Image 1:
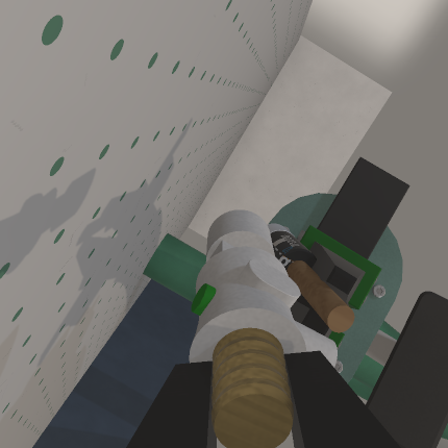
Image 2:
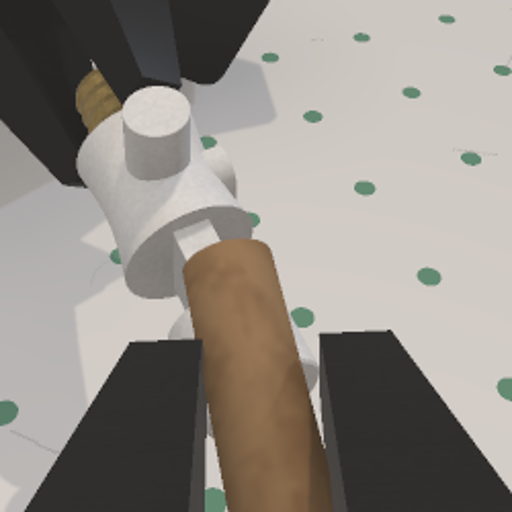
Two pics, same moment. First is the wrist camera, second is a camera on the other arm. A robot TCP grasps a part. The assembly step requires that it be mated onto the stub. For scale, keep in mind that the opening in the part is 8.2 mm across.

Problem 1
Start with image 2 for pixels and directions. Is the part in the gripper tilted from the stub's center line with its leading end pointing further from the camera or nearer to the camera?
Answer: Nearer
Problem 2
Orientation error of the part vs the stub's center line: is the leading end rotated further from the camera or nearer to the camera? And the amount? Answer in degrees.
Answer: Nearer, 2°
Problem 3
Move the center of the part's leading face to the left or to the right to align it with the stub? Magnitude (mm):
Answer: 0 mm
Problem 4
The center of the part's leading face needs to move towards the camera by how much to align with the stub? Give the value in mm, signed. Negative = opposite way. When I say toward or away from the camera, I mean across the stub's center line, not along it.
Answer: +37
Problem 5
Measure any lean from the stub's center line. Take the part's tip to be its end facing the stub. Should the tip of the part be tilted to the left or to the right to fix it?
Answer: The tip should be tilted to the left.
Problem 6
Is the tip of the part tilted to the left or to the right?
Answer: The tip is tilted to the right.
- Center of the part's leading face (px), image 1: (239, 238)
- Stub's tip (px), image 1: (341, 319)
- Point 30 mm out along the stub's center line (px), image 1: (403, 388)
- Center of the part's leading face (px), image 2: (264, 402)
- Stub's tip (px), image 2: (227, 263)
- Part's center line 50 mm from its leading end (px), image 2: (114, 100)
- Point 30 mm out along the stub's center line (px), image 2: (169, 8)
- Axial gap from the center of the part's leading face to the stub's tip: 2 mm
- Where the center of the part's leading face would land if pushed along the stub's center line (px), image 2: (268, 417)
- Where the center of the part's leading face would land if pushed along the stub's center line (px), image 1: (237, 235)
